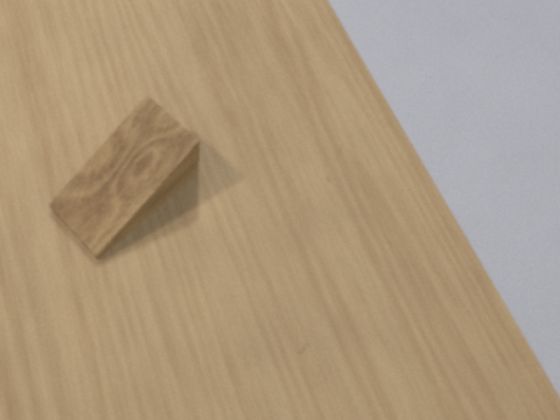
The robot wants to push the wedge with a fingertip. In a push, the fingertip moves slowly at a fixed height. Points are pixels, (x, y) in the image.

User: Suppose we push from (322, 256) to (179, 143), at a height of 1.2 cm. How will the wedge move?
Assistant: It slides, and turns counterclockwise by about 25° (seen from above).
